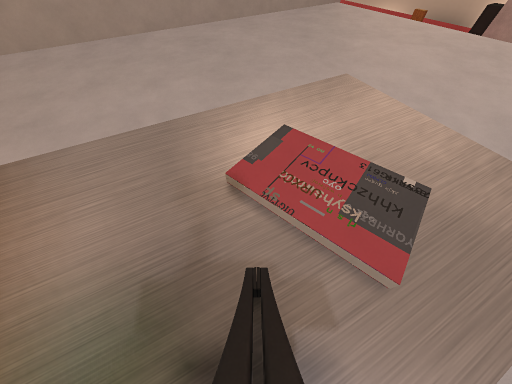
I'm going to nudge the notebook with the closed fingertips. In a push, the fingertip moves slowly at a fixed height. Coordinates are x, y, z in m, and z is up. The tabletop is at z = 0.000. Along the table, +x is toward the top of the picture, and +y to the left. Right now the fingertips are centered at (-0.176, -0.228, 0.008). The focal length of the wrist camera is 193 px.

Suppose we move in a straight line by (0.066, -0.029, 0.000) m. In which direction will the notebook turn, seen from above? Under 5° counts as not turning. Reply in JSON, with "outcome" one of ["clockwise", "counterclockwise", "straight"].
{"outcome": "clockwise"}

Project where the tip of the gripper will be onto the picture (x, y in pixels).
(289, 193)

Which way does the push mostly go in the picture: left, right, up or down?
up

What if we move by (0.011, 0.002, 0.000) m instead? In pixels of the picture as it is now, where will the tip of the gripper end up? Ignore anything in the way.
(254, 254)

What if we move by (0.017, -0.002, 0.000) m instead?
(259, 247)
